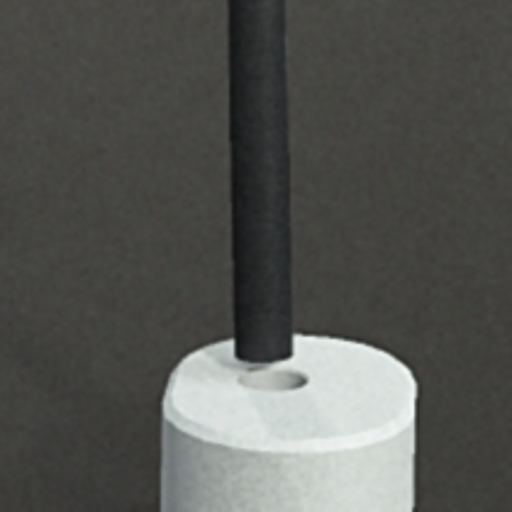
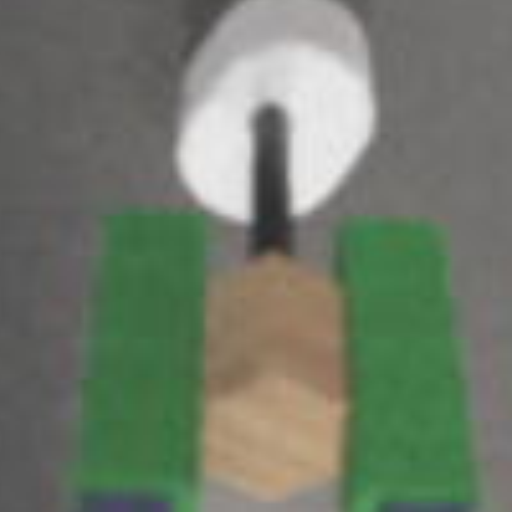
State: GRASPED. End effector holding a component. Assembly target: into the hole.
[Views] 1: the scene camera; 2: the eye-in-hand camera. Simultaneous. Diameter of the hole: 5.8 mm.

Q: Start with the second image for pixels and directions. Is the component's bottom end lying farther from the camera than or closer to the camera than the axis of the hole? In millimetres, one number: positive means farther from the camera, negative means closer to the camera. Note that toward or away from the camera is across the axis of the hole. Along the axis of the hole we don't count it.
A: -1.7
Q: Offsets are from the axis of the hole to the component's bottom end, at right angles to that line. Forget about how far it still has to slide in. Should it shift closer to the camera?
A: No
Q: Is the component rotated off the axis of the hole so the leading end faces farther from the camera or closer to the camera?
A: Farther
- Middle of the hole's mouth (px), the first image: [272, 378]
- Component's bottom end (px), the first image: [263, 355]
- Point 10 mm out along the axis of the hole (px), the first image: [274, 260]
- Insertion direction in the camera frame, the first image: [-0.02, 1.00, 0.06]
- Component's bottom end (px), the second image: [270, 119]
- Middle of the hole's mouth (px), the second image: [270, 125]
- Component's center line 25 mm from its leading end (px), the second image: [271, 226]
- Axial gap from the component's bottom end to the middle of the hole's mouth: 1.5 mm
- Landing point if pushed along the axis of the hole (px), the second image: [270, 113]
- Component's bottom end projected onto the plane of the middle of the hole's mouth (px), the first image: [263, 372]
